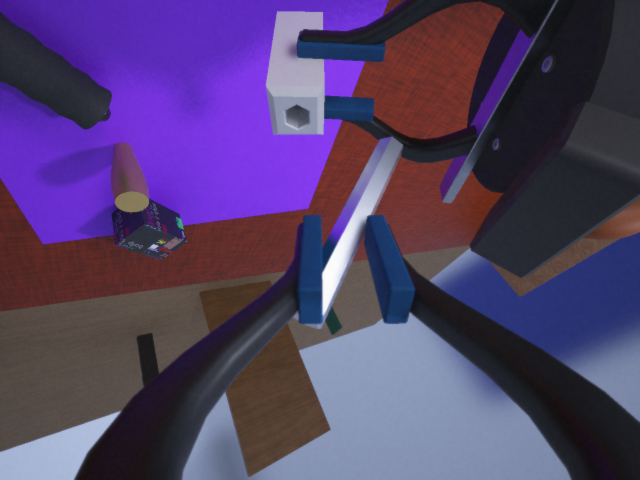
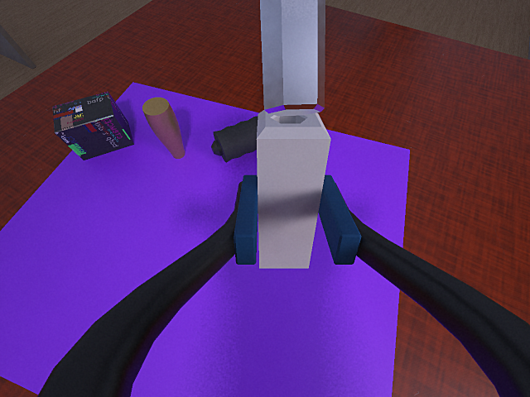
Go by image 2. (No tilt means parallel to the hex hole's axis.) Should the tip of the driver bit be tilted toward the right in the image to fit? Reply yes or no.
no

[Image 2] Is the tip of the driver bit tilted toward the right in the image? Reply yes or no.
yes

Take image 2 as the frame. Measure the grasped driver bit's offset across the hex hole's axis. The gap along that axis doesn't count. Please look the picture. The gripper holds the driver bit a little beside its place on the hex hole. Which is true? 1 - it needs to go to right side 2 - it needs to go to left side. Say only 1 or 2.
2

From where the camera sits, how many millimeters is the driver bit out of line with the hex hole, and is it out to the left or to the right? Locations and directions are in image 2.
1.1 mm, to the right

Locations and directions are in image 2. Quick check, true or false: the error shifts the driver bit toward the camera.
True

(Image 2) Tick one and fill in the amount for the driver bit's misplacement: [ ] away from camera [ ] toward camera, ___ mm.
Toward camera, 34.5 mm

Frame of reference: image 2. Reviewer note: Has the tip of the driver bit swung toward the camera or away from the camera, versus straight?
The tip has swung 25° toward the camera.

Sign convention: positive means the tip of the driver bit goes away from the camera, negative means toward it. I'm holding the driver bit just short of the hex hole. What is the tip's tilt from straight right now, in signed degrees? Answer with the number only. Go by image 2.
-25
